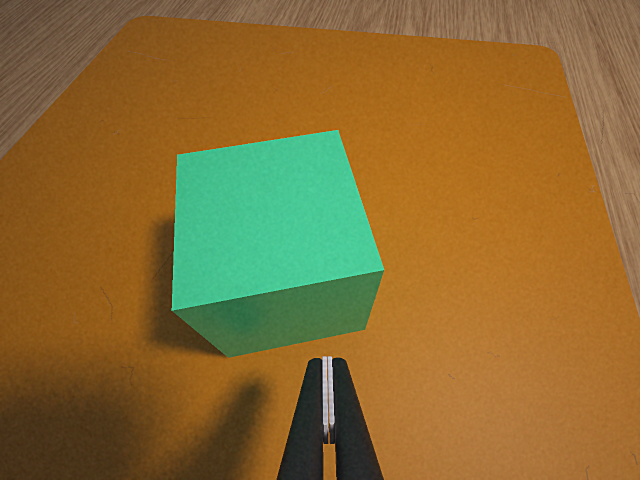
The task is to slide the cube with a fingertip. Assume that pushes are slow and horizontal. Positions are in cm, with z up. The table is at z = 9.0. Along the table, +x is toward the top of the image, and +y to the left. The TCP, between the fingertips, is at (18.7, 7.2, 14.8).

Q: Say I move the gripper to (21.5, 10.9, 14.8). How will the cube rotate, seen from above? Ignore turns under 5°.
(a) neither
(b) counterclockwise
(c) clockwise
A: c

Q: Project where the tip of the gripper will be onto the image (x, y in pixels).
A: (210, 275)

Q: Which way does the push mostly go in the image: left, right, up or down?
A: left

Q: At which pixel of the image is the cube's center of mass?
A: (280, 250)
